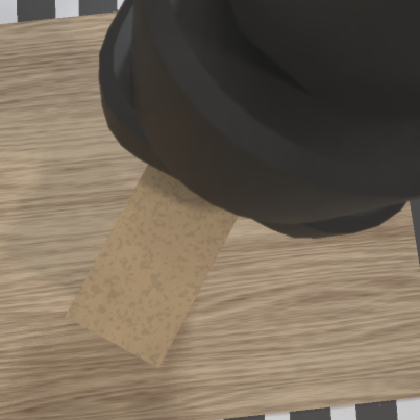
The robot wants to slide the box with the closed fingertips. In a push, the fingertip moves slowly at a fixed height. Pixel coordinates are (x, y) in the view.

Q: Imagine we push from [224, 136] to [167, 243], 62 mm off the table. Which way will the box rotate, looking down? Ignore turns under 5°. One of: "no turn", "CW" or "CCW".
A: no turn
